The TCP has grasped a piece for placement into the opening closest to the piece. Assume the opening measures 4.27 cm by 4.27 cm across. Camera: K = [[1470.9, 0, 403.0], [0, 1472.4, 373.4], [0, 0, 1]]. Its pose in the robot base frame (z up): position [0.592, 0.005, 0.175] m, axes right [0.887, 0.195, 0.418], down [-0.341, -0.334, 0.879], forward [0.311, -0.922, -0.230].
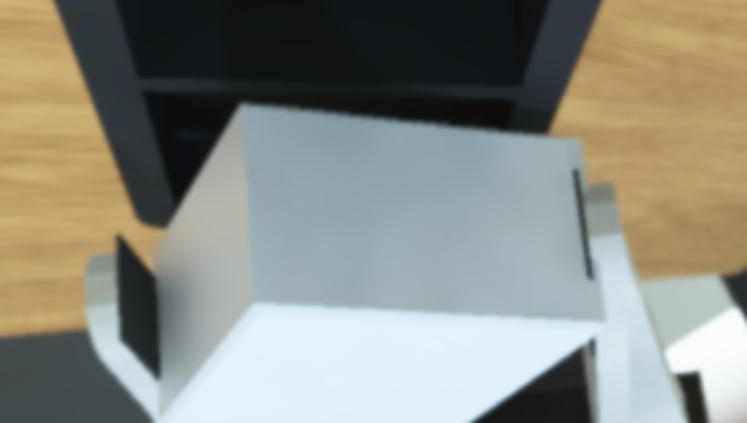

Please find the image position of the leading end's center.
(354, 195)
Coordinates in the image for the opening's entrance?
(329, 161)
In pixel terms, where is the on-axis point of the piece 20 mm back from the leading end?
(368, 348)
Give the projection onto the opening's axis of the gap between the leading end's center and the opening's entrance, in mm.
6.3 mm
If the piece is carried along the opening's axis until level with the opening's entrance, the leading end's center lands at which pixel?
(354, 147)
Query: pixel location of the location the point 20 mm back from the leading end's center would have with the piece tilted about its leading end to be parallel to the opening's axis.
(353, 353)
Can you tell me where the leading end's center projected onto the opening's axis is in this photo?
(328, 209)
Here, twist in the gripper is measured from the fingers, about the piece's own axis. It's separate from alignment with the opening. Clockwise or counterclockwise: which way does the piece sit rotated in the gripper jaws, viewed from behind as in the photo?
Clockwise
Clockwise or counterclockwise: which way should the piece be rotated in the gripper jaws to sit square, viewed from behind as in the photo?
Counterclockwise
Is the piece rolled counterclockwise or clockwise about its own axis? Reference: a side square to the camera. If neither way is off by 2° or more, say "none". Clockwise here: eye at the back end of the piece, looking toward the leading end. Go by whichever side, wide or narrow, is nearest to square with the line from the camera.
clockwise
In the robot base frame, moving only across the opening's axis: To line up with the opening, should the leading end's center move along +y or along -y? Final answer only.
-y
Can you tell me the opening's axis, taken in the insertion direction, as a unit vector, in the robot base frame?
[0.40, 0.13, -0.91]
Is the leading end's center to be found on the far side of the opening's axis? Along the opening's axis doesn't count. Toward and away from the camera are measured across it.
no
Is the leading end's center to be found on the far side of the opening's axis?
no
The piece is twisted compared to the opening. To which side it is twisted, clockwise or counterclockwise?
Clockwise
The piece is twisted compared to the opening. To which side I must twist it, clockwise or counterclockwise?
Counterclockwise
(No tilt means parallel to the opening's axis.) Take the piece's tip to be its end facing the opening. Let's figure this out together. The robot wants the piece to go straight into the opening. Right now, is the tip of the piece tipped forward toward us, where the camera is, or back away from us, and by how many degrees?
Back away from us, 6 degrees.
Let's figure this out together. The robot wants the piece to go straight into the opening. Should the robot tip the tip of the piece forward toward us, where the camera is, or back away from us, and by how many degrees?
Forward toward us, 6 degrees.
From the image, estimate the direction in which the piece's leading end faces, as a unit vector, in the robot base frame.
[0.34, 0.02, -0.94]
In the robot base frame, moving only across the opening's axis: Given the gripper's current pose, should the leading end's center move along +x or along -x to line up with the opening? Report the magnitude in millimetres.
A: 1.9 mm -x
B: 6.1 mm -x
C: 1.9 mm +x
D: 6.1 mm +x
A
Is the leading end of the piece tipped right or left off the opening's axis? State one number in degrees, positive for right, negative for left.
-5
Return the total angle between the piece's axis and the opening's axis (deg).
8°
